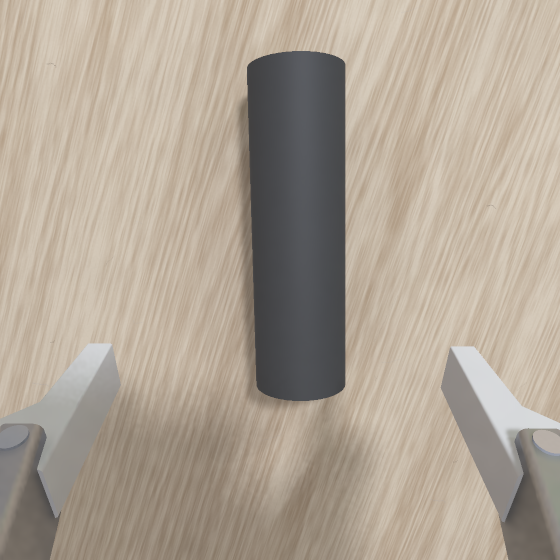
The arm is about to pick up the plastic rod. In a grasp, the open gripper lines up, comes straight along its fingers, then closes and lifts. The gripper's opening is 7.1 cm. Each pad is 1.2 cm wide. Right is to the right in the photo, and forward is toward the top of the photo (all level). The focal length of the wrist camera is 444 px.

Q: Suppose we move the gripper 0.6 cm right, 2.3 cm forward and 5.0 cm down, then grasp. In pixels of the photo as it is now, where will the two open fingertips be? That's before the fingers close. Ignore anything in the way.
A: (187, 242) and (410, 244)

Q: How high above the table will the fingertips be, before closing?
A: 3.0 cm

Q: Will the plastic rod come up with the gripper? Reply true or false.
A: false

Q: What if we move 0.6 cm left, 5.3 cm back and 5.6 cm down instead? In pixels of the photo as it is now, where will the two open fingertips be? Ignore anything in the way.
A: (166, 453) and (364, 455)

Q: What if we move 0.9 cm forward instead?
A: (114, 325) and (447, 327)

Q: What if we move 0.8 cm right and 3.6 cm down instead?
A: (188, 324) and (427, 326)
